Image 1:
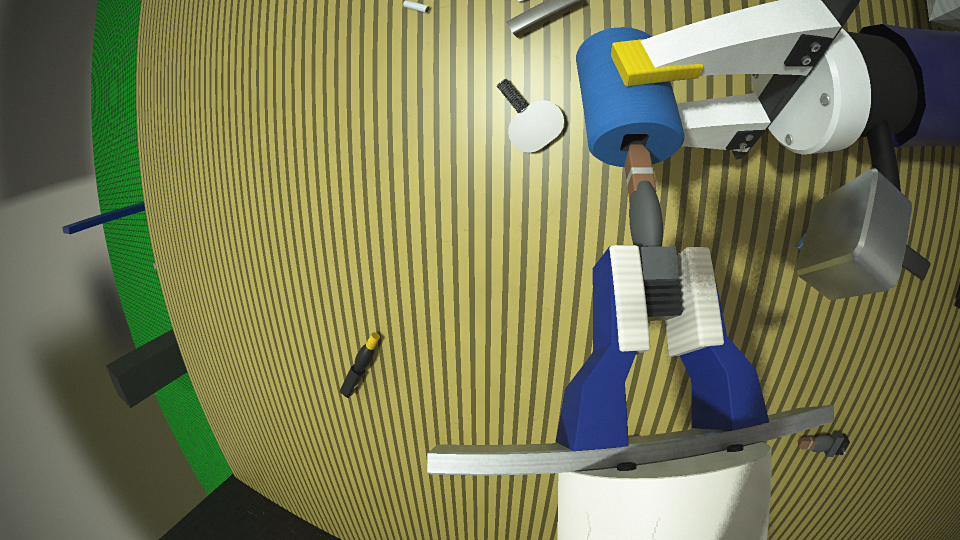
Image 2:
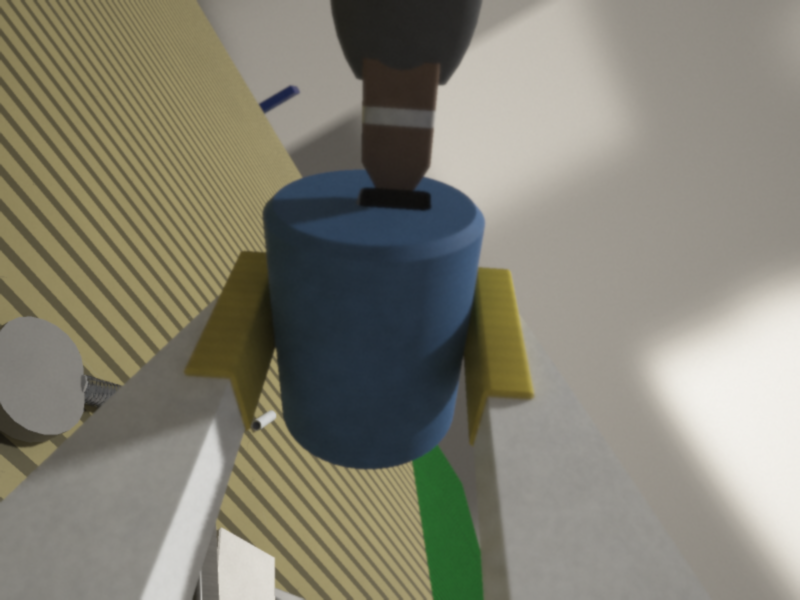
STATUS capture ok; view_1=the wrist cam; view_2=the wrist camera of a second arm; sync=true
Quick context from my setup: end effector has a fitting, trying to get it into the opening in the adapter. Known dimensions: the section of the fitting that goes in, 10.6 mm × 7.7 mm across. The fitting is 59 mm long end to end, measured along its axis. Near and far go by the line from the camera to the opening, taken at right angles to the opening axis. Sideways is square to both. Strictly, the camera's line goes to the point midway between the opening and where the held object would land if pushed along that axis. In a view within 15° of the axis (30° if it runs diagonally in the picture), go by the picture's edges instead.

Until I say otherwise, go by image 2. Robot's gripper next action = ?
It's lined up and straight, so push it straight in.
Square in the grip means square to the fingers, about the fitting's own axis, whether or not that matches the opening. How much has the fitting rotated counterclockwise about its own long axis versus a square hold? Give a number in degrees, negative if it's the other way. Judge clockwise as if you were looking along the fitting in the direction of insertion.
+11
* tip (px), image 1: [635, 148]
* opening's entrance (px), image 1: [634, 142]
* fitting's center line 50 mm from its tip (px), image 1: [651, 291]
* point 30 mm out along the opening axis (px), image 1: [645, 222]
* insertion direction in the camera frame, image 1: [0.01, -0.98, 0.19]
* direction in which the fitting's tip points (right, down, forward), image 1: [0.01, -0.98, 0.19]
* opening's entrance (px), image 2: [394, 198]
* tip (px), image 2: [395, 184]
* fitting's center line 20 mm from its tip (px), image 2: [402, 45]
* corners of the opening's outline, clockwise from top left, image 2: [361, 186], [430, 191], [431, 211], [354, 206]
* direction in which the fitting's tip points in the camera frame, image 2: [-0.06, 0.84, 0.54]
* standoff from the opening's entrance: 2.4 mm
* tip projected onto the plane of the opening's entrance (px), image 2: [394, 198]
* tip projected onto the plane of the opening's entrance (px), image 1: [634, 142]
